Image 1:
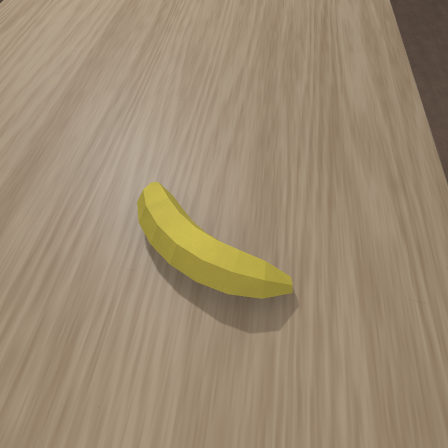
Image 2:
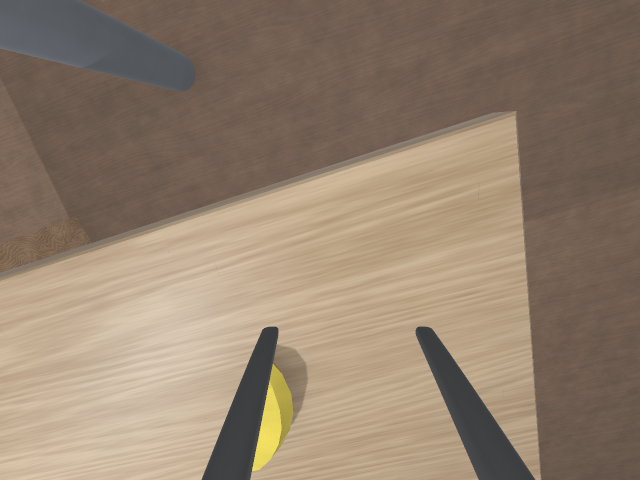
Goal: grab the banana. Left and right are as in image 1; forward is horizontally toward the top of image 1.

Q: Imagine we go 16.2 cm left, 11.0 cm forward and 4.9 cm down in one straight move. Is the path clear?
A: Yes
